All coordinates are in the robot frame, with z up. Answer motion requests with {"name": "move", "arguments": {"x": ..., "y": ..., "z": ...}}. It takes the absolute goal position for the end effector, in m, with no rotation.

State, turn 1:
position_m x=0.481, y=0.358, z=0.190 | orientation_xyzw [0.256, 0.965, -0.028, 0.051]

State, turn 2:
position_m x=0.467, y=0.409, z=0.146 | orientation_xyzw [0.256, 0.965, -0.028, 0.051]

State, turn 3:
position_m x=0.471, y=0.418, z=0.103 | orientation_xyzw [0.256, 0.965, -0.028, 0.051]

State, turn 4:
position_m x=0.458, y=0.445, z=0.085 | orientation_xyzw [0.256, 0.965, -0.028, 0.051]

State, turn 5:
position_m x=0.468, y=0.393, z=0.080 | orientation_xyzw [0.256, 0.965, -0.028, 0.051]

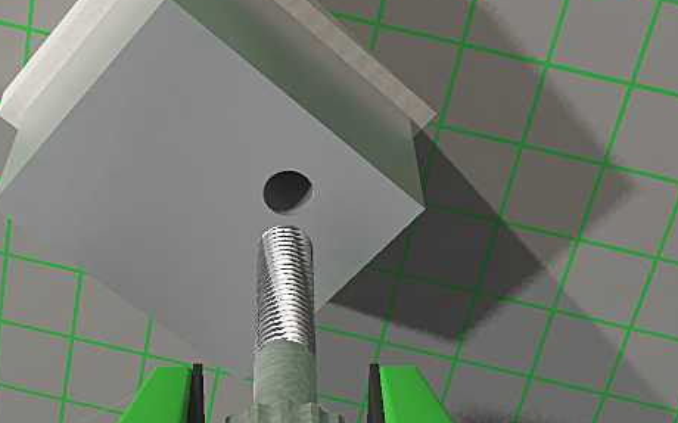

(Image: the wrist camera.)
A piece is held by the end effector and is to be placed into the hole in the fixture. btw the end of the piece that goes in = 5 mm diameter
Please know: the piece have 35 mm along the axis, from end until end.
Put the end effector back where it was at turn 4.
{"name": "move", "arguments": {"x": 0.458, "y": 0.445, "z": 0.085}}
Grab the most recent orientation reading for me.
[0.256, 0.965, -0.028, 0.051]
